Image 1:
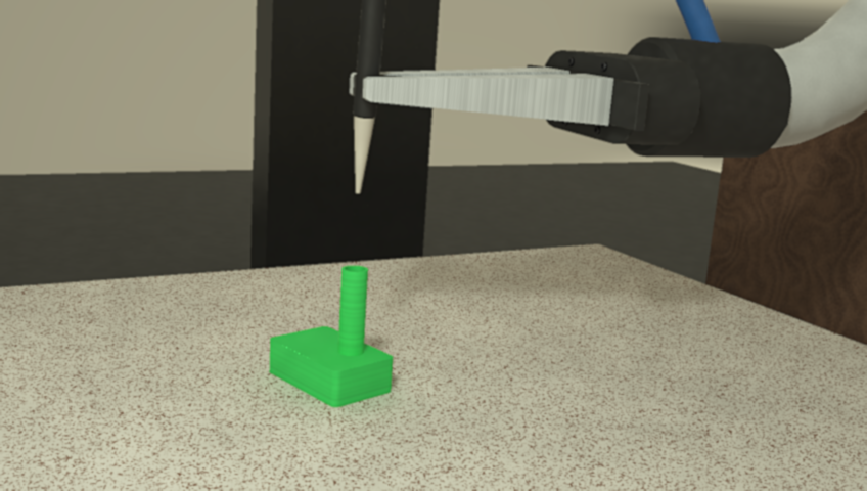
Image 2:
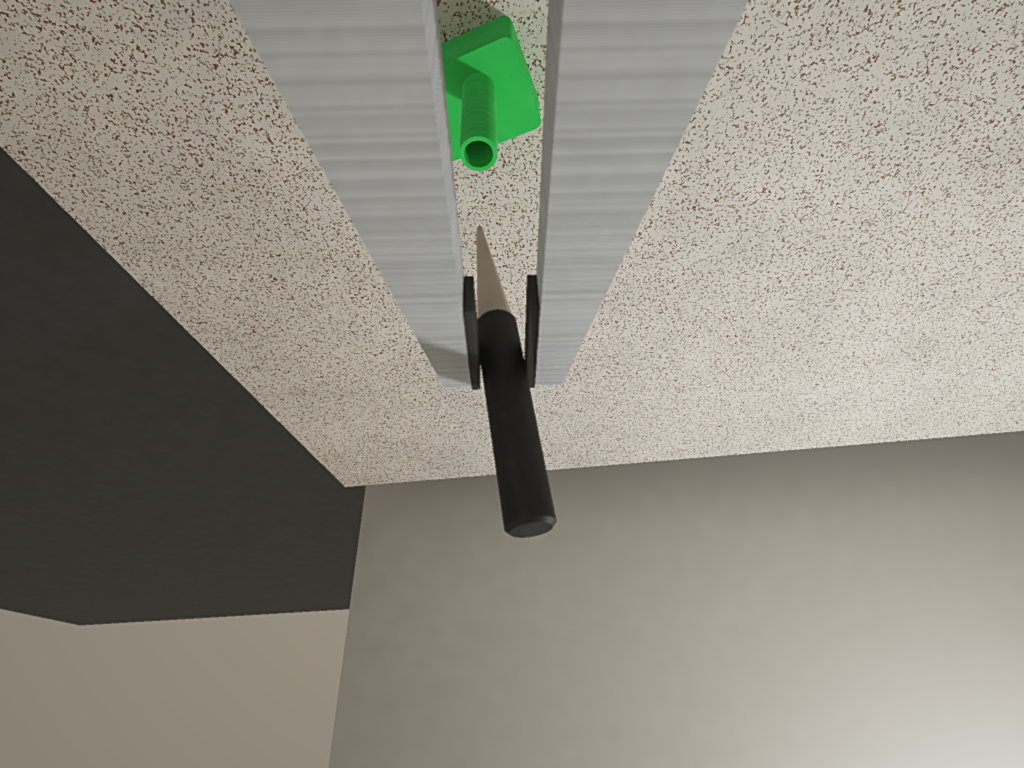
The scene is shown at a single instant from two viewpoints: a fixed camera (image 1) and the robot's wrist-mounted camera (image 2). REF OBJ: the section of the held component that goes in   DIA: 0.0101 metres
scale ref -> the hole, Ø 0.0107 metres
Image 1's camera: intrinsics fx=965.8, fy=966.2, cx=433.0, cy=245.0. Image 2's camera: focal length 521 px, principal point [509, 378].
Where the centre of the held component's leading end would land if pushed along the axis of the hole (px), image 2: [479, 155]
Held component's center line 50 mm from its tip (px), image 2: [500, 350]
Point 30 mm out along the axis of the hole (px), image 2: [478, 206]
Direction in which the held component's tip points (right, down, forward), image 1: [-0.11, 0.93, 0.34]
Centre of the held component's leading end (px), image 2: [479, 228]
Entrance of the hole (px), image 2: [478, 154]
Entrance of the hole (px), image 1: [354, 268]
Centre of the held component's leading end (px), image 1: [357, 192]
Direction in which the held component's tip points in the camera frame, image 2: [-0.14, -0.82, 0.56]
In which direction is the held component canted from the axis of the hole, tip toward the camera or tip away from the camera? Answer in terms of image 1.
Away
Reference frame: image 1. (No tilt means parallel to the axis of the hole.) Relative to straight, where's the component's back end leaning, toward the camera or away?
It's leaning toward the camera.
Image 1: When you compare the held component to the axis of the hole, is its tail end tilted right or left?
Right
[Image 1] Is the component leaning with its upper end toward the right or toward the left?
Its upper end is leaning toward the right.
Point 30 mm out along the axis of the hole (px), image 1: [357, 212]
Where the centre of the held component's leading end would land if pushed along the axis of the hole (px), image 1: [354, 268]
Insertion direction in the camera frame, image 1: [-0.07, 0.97, 0.24]
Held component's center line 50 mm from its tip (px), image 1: [366, 95]
